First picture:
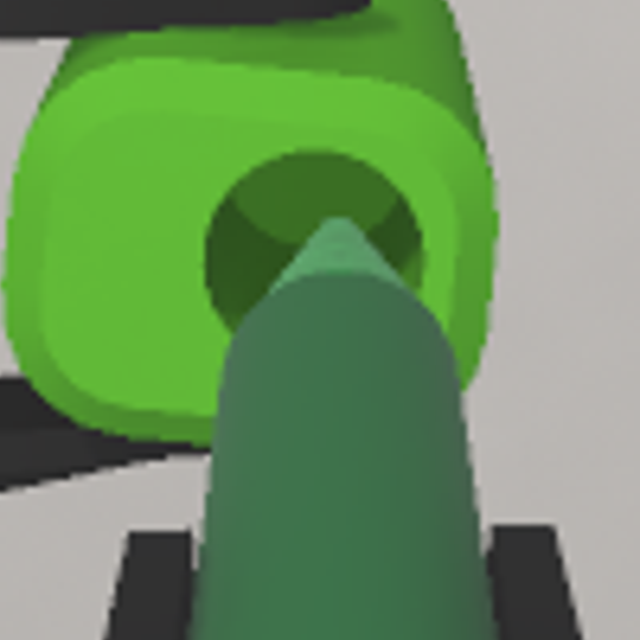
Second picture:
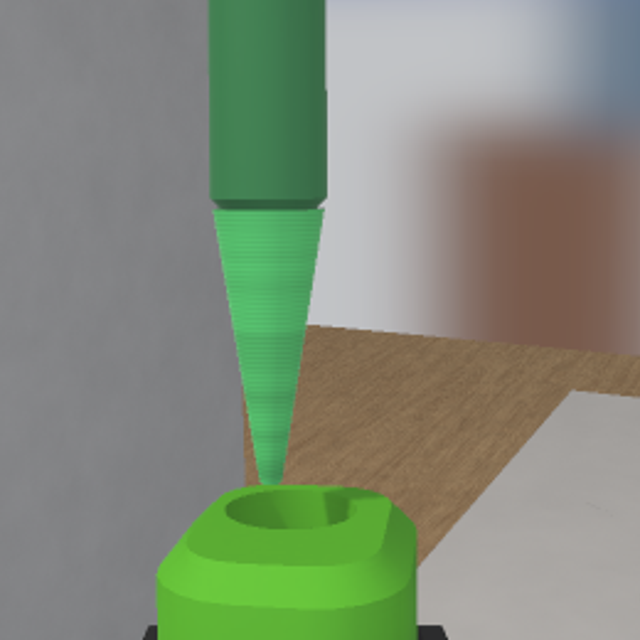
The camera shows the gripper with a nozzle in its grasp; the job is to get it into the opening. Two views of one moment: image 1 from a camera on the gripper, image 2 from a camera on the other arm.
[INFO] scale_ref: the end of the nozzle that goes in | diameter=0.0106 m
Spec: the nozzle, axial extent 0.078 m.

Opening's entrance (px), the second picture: [290, 508]
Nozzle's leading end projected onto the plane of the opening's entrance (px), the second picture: [271, 503]
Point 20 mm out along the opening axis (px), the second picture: [289, 296]
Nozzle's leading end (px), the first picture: [338, 235]
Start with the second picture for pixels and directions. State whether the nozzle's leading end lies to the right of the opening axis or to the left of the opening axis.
Left
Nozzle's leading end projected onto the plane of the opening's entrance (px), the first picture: [338, 225]
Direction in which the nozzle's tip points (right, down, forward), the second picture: [0.01, 1.00, 0.04]
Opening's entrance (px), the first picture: [313, 260]
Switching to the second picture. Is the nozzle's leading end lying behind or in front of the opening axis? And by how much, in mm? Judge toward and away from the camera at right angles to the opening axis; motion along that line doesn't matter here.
1.5 mm behind
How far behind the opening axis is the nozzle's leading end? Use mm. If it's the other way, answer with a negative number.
1.5
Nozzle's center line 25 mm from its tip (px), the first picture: [339, 376]
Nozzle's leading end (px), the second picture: [270, 481]
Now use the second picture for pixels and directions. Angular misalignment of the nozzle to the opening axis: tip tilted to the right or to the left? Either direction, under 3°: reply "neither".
neither
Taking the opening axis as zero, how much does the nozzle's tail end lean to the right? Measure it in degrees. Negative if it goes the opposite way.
0
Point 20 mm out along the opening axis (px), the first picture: [311, 371]
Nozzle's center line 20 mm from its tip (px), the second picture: [269, 272]
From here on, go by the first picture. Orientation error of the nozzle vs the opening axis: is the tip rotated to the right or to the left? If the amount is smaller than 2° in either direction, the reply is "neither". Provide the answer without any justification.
neither
